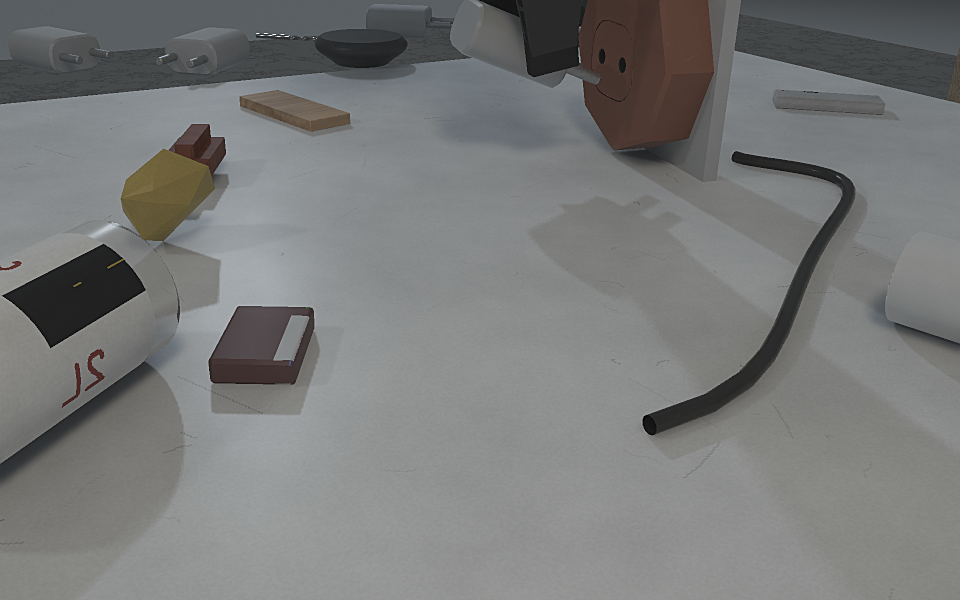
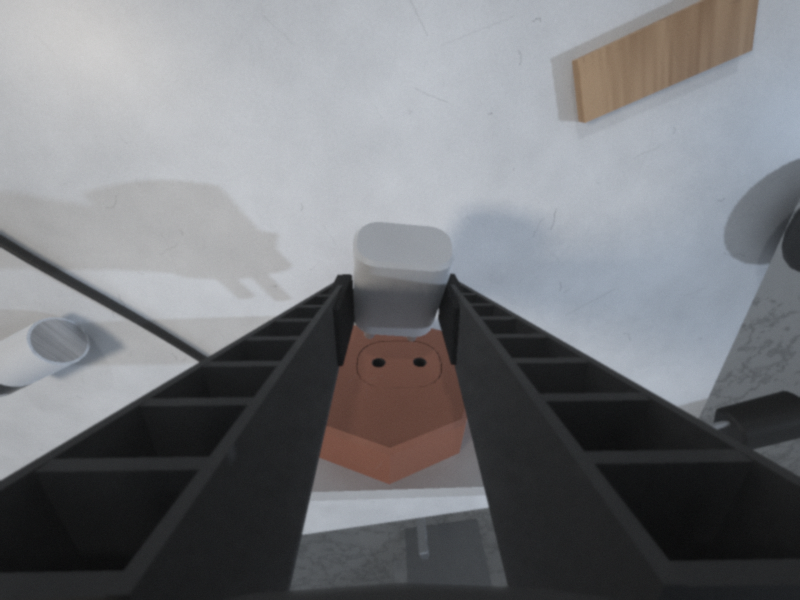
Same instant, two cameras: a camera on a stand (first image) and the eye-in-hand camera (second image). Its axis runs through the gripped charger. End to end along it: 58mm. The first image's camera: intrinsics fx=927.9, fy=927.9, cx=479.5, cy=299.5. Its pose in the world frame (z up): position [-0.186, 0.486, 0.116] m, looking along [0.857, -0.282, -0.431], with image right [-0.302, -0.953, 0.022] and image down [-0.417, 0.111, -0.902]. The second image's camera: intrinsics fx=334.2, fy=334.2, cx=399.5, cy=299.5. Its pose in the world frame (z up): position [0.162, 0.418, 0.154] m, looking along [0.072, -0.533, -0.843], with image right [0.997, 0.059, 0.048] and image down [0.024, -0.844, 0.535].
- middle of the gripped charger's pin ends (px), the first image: [590, 74]
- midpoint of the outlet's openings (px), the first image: [611, 60]
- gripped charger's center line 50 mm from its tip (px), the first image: [483, 32]
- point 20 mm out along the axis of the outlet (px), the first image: [568, 62]
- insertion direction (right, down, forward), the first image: [0.94, -0.12, 0.31]
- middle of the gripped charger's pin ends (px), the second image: [390, 336]
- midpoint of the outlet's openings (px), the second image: [399, 362]
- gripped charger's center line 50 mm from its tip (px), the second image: [402, 261]
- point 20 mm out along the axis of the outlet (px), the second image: [400, 327]
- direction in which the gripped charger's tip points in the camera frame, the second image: [-0.10, 0.59, 0.80]
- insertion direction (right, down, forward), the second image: [-0.03, 0.84, 0.53]
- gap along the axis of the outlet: 12 mm
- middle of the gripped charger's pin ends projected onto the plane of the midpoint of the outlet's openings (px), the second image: [390, 356]
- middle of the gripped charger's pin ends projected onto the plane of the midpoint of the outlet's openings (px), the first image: [615, 73]
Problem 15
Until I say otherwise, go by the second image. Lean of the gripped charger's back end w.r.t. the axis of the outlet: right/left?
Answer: right
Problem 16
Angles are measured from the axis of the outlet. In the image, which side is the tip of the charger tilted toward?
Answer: Left
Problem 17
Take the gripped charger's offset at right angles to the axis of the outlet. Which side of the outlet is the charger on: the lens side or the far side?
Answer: the far side
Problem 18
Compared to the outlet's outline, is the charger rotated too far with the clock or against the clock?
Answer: with
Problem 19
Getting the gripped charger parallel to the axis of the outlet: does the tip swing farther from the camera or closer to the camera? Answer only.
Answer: closer
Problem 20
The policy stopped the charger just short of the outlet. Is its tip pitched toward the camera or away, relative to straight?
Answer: Its tip is pitched away from the camera.
